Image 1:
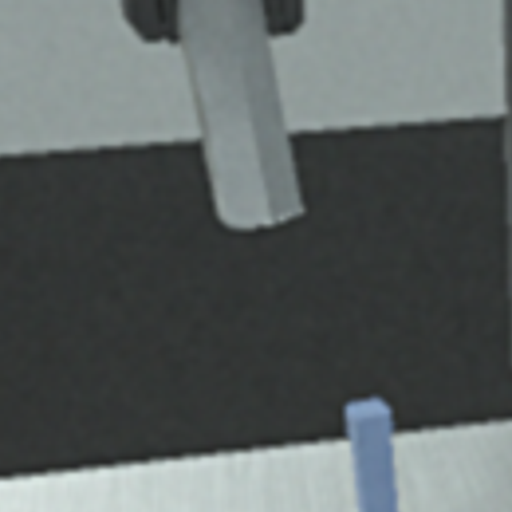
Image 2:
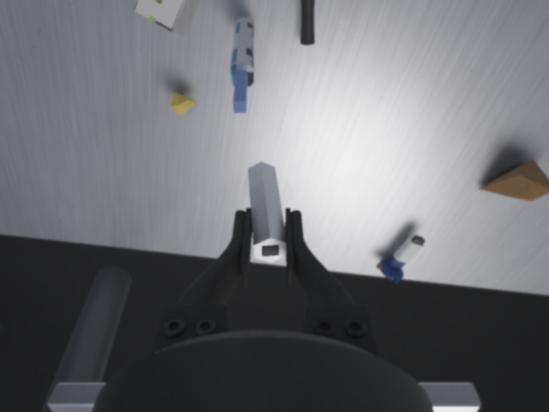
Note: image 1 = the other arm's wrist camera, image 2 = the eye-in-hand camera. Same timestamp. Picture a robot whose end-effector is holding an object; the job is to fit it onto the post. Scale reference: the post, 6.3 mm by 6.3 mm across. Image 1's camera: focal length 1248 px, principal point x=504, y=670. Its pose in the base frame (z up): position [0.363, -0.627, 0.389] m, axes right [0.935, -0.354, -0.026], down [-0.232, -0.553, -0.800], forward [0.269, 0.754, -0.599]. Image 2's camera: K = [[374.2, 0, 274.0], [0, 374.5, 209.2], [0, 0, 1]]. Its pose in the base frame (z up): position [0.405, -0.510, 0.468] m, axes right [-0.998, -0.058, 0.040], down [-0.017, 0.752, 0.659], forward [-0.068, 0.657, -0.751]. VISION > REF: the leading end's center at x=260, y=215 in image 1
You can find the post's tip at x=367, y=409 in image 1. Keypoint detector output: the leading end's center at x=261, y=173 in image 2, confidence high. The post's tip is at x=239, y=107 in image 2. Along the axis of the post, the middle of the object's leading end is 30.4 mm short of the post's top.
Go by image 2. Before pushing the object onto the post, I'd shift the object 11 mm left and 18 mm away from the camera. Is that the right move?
No. That move goes the wrong way. Swing the object's tail end 3° left and 3° towards the camera, pivoting on its leading end. Move the object 11 mm left and 18 mm towards the camera. Then slide it straight on.
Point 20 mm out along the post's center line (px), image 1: x=357, y=299
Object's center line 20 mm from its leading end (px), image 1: x=234, y=90
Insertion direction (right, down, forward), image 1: [0.03, 0.80, 0.60]
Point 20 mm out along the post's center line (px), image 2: x=238, y=126
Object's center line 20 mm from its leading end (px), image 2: x=265, y=202
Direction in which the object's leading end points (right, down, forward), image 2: [-0.10, -0.70, 0.71]
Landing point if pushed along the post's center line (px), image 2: x=260, y=140
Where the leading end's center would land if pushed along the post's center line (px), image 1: x=284, y=380
